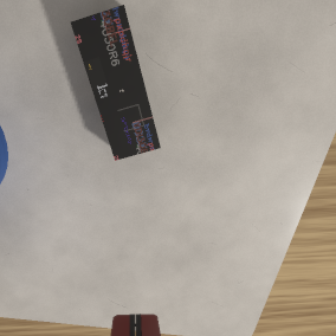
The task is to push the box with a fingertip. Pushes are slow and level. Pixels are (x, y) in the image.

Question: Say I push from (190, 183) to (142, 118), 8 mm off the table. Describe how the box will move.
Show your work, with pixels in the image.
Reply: In the image, it goes mostly up.
The center of mass is at (119, 87).
The push's line passes through the center of mass.
Pushing up, through the center of mass, slides it with almost no turn.
Answer: It slides along with almost no turn.
